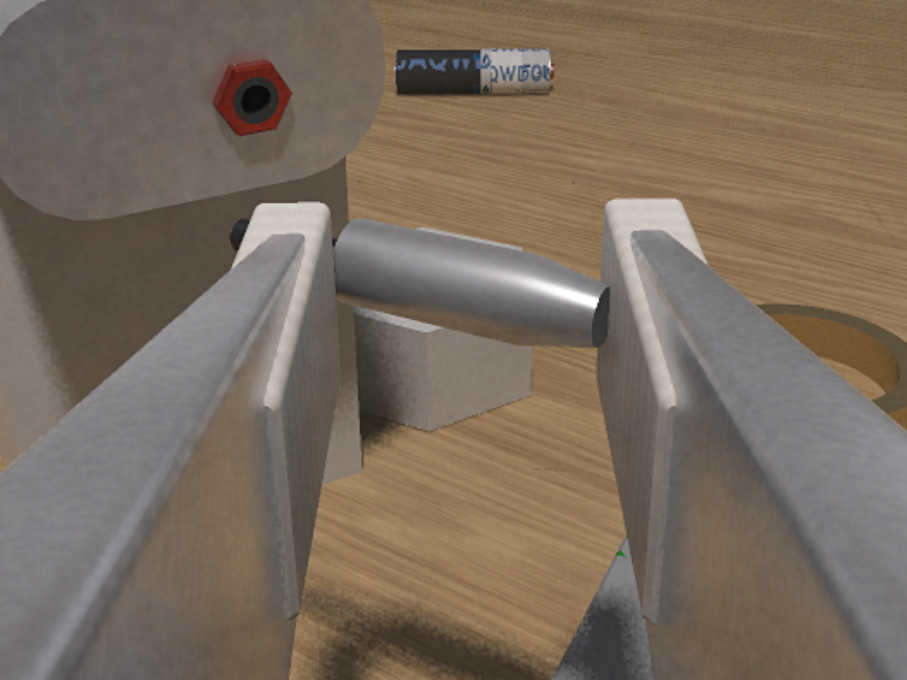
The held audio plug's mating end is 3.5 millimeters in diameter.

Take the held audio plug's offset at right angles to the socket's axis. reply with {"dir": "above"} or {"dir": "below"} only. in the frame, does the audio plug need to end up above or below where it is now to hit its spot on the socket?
{"dir": "above"}
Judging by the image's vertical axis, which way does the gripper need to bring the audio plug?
Up
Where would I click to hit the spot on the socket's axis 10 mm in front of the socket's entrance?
(287, 123)
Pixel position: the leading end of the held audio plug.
(237, 234)
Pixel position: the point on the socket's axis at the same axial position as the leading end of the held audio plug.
(342, 164)
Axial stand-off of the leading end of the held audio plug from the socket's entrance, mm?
25 mm
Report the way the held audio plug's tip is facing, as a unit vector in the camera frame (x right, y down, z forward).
[-0.86, -0.19, 0.47]
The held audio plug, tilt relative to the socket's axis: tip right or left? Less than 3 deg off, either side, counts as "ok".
left
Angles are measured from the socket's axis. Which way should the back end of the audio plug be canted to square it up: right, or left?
It should be canted left.
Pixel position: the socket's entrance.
(256, 100)
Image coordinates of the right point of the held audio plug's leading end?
(244, 230)
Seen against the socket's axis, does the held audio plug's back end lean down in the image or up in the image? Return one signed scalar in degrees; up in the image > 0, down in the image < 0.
+1
